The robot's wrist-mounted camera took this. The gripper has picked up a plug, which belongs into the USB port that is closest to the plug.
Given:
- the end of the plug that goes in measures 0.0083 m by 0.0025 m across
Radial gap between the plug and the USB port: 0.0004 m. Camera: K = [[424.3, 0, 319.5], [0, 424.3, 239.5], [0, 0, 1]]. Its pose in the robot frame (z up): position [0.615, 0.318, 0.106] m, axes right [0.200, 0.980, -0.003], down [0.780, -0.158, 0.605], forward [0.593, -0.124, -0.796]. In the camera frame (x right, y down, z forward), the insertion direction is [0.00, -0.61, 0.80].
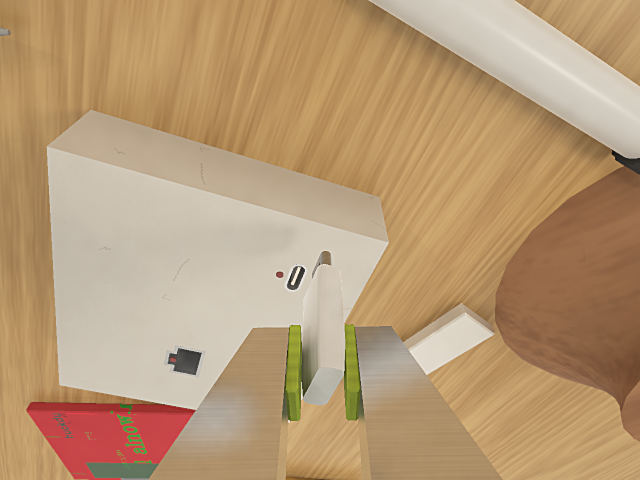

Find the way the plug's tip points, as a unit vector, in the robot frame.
[0.02, -0.01, -1.00]

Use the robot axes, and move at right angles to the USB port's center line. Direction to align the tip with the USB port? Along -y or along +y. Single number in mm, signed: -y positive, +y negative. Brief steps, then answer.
Move right ≈ -6.2 mm, along [0.25, 0.97, 0.00]
Move farther from the camera ≈ 14.0 mm, along [0.97, -0.25, 0.00]
y: -6.2 × 0.97 + 14.0 × -0.25 = -9.5 mm
=> 9.5

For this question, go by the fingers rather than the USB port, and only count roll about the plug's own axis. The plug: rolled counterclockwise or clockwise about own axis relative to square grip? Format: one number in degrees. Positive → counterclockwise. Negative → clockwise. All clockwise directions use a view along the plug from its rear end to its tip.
-19

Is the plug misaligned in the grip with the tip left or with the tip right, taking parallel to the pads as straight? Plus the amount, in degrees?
0°

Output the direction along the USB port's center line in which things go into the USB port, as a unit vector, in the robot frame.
[0.00, 0.00, -1.00]

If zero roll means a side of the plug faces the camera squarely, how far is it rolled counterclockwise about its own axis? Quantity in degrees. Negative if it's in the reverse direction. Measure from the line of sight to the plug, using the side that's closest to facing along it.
-19

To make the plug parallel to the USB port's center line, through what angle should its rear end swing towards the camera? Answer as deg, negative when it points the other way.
-1

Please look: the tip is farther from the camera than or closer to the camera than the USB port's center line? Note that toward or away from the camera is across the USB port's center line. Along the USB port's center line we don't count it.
Closer

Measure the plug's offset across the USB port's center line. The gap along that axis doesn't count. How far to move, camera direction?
14.0 mm away from the camera.

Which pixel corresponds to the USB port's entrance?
(295,278)

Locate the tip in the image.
(321,264)

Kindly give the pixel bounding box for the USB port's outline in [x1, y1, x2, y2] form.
[286, 265, 304, 290]

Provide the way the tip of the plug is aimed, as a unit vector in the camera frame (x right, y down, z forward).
[0.00, -0.59, 0.81]

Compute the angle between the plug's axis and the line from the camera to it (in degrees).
39

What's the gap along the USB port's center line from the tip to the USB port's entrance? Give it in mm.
10.2 mm

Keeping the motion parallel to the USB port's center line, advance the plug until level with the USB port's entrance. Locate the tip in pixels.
(321,237)

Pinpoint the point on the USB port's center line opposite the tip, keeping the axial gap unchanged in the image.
(293,305)
